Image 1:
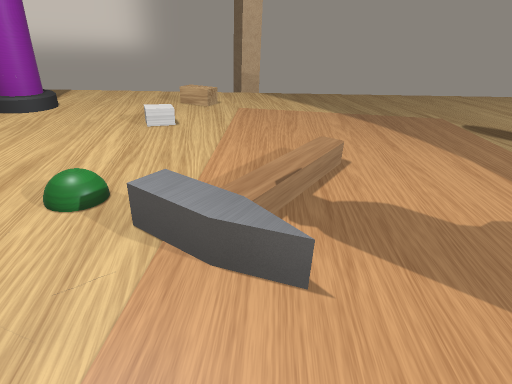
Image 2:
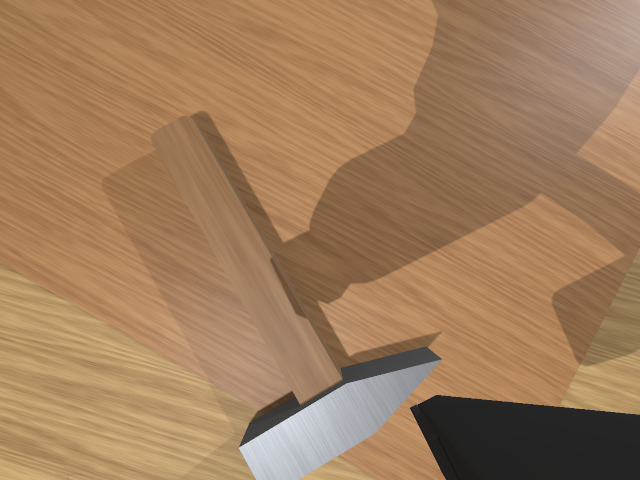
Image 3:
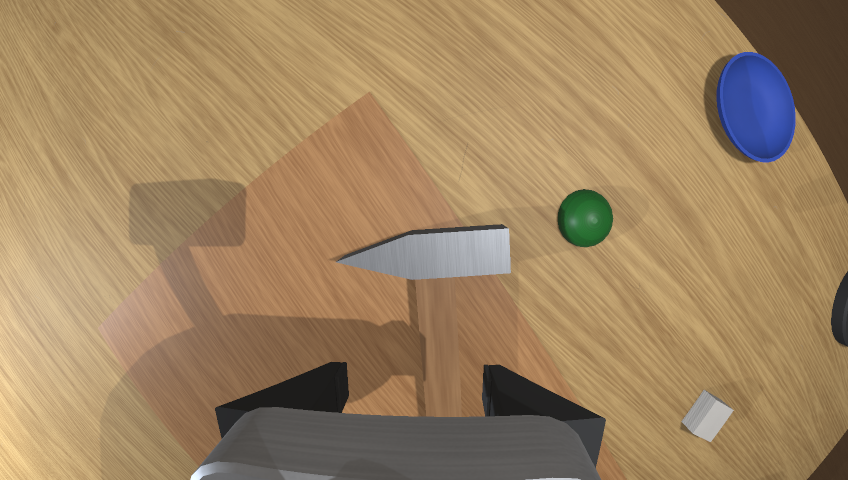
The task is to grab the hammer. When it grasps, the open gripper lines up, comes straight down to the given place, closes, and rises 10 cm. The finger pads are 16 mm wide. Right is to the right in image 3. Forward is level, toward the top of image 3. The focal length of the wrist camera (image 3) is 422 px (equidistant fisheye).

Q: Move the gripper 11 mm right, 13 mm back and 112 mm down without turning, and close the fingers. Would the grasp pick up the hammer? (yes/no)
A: no

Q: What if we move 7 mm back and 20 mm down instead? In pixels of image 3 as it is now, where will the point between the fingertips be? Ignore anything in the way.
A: (417, 376)

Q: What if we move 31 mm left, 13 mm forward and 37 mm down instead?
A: (353, 320)
